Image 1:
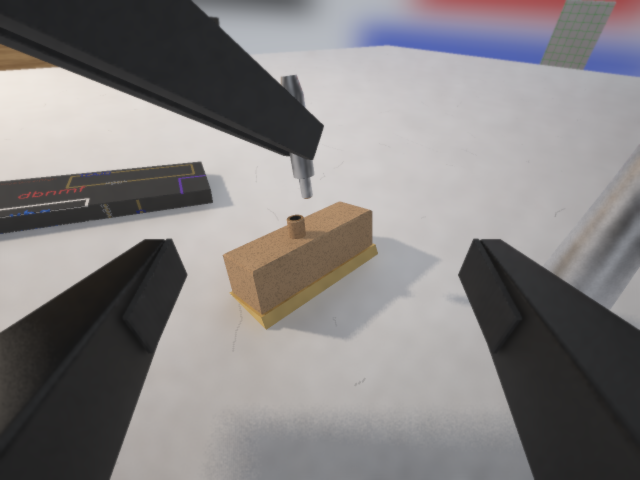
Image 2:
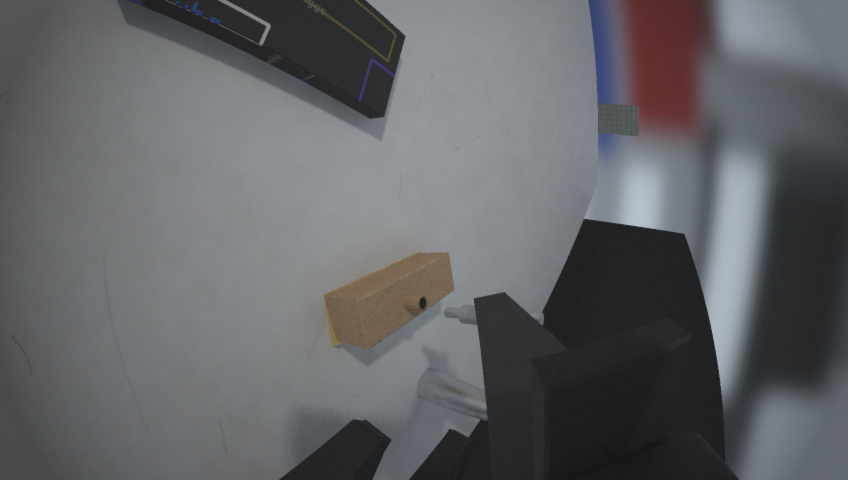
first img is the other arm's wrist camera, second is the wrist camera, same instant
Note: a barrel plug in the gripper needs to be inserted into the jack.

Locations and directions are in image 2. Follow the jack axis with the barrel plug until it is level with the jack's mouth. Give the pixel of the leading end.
(429, 310)
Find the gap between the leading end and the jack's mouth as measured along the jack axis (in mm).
11
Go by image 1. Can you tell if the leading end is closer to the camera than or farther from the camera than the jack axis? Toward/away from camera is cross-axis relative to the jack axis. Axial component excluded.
closer
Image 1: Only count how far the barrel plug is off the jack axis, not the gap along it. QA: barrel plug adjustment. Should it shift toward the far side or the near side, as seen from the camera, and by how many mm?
Far side, 2 mm
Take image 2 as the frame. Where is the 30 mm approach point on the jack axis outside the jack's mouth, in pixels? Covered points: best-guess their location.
(473, 307)
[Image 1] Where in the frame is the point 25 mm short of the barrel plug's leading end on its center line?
(299, 144)
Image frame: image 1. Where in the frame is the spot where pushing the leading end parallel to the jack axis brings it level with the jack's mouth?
(309, 218)
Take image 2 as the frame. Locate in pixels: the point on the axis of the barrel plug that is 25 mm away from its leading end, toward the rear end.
(488, 316)
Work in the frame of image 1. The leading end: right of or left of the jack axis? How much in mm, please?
7 mm right
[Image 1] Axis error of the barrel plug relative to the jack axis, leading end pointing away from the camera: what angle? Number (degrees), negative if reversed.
1
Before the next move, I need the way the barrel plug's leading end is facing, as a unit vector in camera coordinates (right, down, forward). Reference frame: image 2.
[-0.77, 0.05, 0.63]
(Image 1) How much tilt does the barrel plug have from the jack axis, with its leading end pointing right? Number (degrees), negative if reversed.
2
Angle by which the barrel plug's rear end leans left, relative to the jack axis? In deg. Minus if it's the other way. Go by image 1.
2
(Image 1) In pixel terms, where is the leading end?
(307, 197)
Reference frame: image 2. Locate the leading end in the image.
(446, 312)
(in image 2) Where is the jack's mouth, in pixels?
(422, 303)
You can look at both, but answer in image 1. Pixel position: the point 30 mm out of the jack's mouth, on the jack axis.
(287, 157)
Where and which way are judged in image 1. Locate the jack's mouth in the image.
(295, 218)
